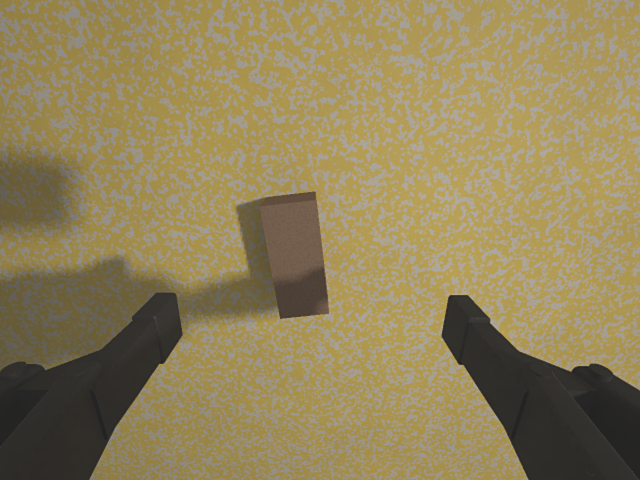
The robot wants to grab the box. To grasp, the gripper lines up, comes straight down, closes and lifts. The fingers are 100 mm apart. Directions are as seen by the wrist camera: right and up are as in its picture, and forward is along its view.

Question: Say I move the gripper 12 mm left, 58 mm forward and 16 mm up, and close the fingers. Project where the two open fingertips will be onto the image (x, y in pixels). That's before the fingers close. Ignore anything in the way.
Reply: (207, 261) and (382, 263)

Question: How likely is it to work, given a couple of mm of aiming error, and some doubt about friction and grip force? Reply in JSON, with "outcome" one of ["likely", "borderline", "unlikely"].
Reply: {"outcome": "borderline"}

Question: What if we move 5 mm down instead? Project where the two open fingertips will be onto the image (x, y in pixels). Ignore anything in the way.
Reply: (180, 329) and (444, 330)

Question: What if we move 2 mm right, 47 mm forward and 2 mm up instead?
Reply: (224, 289) and (412, 291)

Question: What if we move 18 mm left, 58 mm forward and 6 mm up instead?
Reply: (195, 278) and (371, 279)

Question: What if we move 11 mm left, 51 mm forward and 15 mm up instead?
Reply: (202, 263) and (385, 264)

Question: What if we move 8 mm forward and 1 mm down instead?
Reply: (188, 311) and (436, 313)

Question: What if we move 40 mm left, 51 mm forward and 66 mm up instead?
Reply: (150, 170) and (334, 173)

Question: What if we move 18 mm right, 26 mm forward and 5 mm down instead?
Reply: (245, 311) and (460, 312)

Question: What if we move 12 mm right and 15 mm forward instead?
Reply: (225, 305) and (457, 307)
